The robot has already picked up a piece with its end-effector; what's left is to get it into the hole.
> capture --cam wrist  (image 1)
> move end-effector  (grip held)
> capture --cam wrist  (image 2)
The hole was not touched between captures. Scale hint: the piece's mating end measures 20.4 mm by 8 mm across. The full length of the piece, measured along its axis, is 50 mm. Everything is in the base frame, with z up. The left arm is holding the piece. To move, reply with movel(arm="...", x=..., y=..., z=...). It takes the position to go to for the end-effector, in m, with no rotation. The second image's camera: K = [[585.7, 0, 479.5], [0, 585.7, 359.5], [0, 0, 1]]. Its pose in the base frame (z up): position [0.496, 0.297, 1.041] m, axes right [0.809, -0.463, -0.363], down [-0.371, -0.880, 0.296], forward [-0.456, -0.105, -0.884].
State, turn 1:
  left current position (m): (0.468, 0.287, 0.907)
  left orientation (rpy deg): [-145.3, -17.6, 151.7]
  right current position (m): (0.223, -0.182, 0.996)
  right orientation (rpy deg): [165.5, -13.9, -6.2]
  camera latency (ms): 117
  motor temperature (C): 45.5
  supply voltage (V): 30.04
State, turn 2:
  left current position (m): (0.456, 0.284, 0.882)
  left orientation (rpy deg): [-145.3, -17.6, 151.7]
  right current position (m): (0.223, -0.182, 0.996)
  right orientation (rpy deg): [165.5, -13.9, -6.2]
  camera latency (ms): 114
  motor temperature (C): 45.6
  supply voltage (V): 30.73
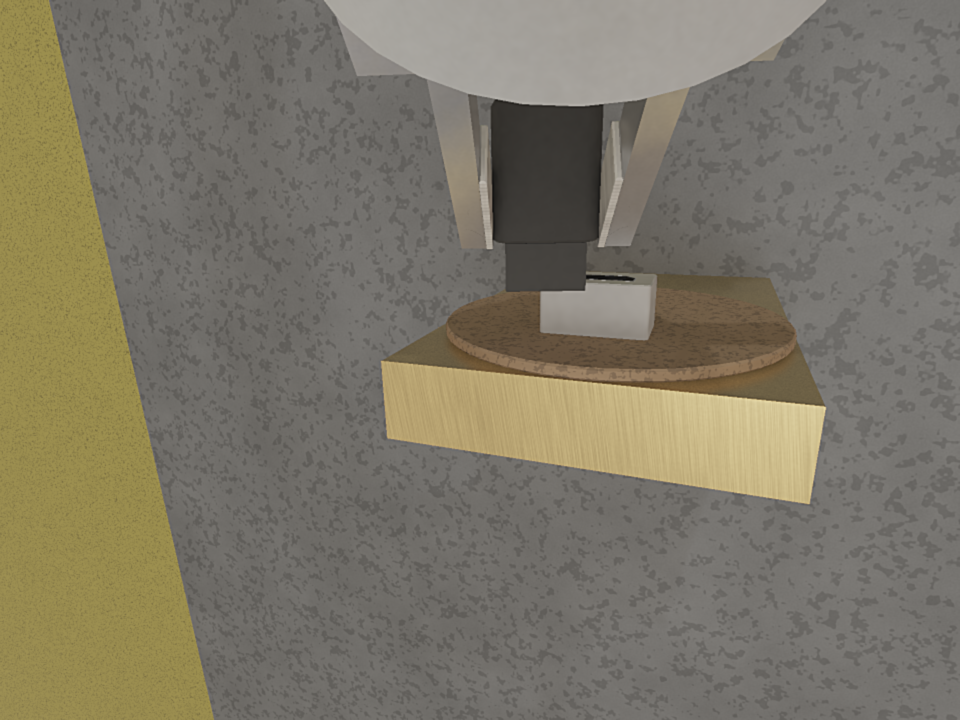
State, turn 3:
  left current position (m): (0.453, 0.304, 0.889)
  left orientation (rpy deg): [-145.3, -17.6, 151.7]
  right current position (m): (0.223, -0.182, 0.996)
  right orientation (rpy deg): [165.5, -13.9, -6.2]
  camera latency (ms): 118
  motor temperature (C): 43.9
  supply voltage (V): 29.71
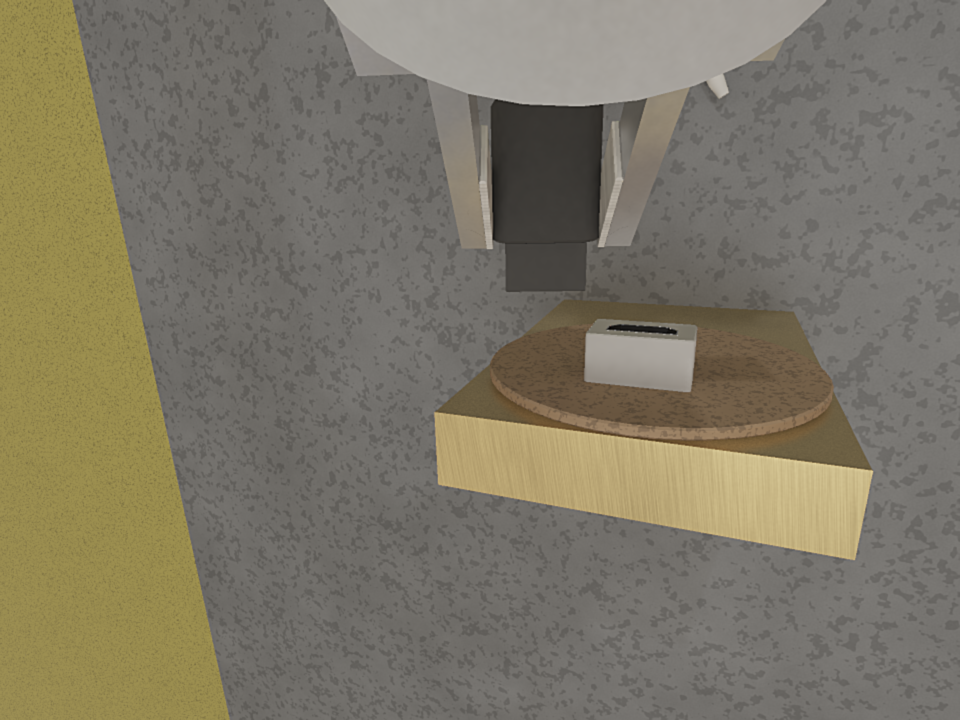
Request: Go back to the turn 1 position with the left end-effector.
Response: movel(arm="left", x=0.468, y=0.287, z=0.907)

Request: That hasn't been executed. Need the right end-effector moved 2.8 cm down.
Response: movel(arm="right", x=0.223, y=-0.182, z=0.968)
